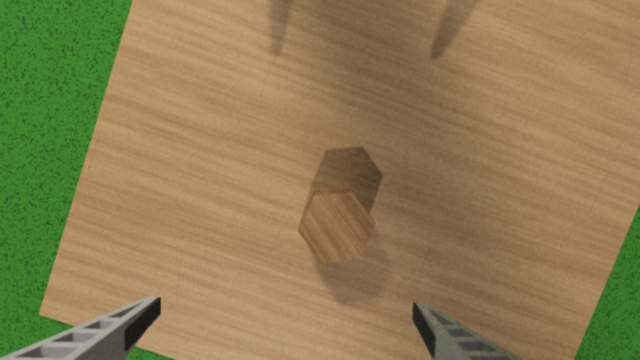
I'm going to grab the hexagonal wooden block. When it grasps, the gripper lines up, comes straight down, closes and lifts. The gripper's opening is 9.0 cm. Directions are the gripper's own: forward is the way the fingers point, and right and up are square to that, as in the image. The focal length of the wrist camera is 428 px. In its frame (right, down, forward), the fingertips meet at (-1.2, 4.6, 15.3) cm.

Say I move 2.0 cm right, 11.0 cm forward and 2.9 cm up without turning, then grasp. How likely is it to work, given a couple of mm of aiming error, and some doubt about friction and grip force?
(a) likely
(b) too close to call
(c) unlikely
b

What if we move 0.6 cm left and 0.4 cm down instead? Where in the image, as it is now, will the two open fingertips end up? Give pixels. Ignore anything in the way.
(144, 316) and (395, 321)

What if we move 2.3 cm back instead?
(134, 333) and (428, 340)

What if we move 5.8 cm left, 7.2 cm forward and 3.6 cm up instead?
(98, 181) and (272, 185)

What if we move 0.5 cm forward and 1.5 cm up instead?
(165, 259) and (411, 265)

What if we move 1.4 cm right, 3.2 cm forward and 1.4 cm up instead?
(221, 246) and (430, 251)

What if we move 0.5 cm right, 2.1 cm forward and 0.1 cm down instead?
(193, 288) and (414, 293)

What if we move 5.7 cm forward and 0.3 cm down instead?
(203, 266) and (387, 270)
